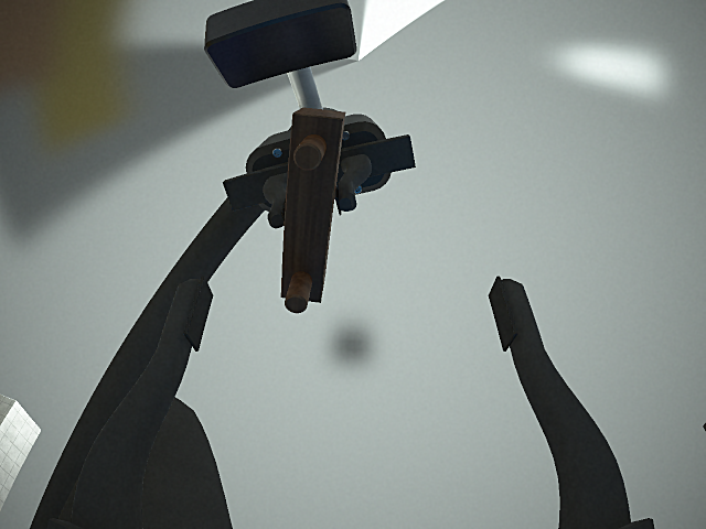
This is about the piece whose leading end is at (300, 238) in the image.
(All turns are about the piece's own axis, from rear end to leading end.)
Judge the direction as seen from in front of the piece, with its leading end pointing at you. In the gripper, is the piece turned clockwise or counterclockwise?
Clockwise
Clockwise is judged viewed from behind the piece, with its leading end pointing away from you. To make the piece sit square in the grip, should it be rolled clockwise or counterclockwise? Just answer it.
Clockwise
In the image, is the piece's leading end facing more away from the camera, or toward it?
Toward
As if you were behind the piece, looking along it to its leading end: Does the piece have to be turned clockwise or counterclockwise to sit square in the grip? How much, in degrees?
Clockwise, 20°
